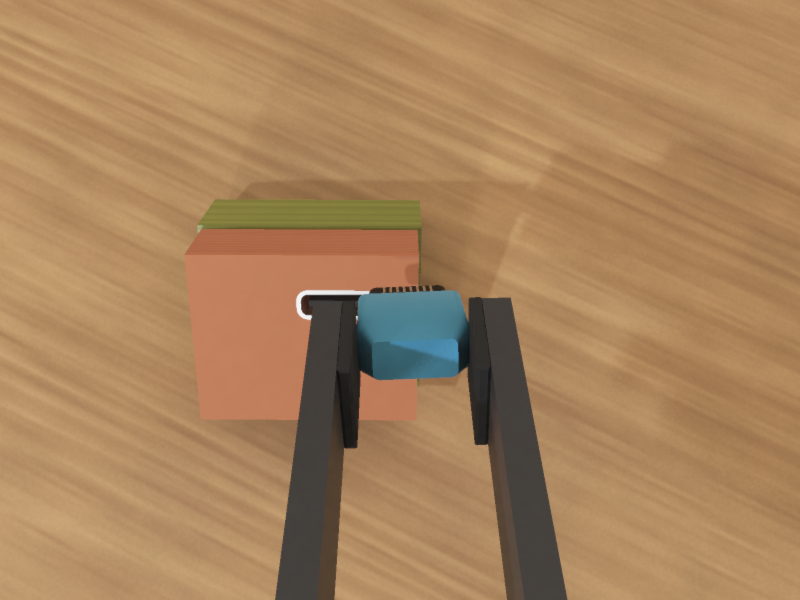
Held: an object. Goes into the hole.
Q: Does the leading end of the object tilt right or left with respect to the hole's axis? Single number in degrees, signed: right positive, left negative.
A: -1.5
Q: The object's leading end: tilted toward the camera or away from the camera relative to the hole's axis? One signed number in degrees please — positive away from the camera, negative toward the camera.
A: 5.1
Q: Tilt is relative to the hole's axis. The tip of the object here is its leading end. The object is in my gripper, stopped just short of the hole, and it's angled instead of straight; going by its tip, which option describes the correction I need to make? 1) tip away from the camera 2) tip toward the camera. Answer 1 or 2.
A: 2
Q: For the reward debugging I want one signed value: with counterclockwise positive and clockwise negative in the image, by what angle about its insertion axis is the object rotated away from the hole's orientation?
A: 2.1°
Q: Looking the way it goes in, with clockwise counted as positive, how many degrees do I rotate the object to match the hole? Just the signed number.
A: +2.1
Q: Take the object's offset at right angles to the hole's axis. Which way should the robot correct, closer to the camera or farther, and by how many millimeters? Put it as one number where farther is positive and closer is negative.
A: +8.7 mm
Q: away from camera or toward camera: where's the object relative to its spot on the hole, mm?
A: toward camera, 8.7 mm
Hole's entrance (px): x=337, y=305
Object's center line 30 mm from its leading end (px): x=414, y=351
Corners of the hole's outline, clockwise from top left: x=300, y=294, x=373, y=294, x=373, y=315, x=301, y=315
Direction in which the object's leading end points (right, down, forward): [-0.03, -0.32, 0.95]
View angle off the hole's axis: 24.2°
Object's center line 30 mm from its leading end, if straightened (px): x=408, y=364
